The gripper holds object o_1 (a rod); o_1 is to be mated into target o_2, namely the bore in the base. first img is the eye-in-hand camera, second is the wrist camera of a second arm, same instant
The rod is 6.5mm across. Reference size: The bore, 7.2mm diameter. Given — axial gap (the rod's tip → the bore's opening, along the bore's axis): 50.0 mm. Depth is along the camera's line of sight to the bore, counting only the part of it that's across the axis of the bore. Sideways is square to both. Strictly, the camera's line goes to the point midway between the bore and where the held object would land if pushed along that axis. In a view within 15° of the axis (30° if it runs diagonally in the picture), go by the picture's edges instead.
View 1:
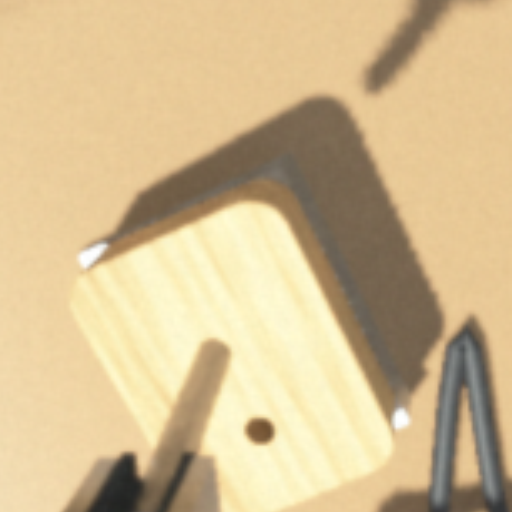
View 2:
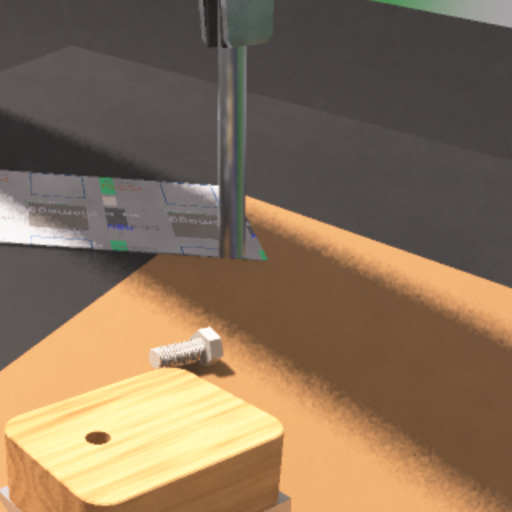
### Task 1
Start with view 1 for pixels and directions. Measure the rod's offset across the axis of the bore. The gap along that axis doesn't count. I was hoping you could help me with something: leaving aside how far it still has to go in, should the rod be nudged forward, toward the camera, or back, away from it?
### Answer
back

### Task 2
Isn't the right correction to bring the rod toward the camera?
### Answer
No
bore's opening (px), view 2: (98, 437)
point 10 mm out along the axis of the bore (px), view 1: (254, 448)
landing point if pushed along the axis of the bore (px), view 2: (222, 425)
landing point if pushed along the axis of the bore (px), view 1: (249, 278)
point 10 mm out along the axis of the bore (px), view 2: (97, 405)
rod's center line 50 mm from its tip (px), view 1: (164, 483)
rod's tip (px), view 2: (231, 254)

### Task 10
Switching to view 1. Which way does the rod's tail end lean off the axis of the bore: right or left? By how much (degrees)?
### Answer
right, 1°
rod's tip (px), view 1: (214, 355)

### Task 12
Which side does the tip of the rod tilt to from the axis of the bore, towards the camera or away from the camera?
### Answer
towards

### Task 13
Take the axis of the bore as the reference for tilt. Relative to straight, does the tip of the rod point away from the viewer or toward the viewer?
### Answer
toward
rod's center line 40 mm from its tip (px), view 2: (232, 93)
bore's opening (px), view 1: (260, 431)

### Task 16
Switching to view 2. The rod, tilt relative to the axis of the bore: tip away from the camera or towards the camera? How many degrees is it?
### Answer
away, 1°

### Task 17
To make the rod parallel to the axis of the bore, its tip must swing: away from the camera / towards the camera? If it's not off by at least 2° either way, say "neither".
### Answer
neither

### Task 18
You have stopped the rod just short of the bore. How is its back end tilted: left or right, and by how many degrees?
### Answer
Left, 3°

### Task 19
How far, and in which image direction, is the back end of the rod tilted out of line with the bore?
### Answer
3° to the left
